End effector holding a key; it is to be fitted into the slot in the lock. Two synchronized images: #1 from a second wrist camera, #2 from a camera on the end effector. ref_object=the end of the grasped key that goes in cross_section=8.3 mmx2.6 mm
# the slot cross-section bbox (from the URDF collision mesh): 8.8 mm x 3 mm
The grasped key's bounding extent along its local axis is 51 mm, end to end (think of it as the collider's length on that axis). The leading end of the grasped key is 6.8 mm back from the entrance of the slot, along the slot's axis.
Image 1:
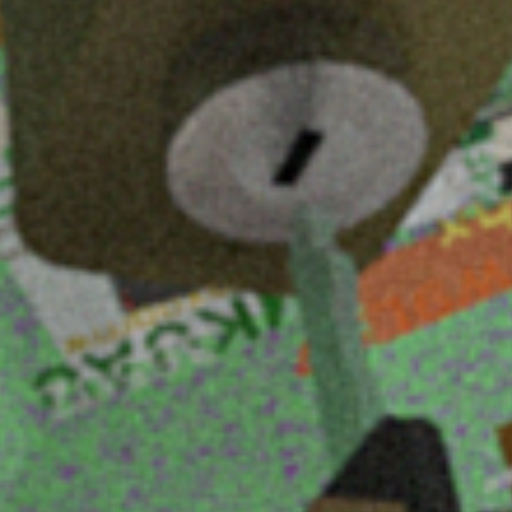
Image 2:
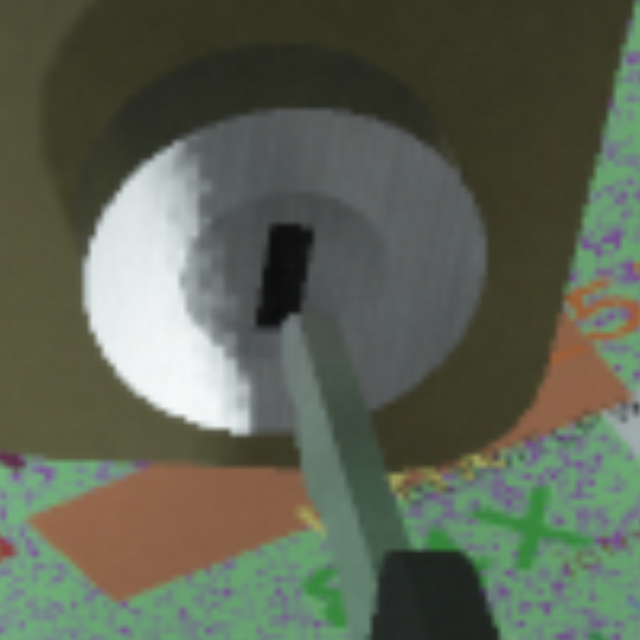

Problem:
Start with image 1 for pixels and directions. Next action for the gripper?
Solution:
Roll the key 2° clockwise, as seen from its rear end. Then guide it straight in.
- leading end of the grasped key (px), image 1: (309, 208)
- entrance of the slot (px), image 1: (297, 158)
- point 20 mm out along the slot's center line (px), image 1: (332, 313)
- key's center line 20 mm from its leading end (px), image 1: (345, 371)
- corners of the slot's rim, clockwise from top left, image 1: (301, 127), (327, 132), (294, 187), (268, 183)
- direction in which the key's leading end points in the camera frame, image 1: [-0.03, -0.69, 0.72]
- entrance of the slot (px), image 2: (284, 277)
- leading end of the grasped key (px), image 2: (301, 336)
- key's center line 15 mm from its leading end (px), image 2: (345, 485)
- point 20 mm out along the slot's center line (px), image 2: (340, 466)
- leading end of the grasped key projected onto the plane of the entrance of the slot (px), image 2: (283, 277)
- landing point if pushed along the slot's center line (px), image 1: (297, 158)
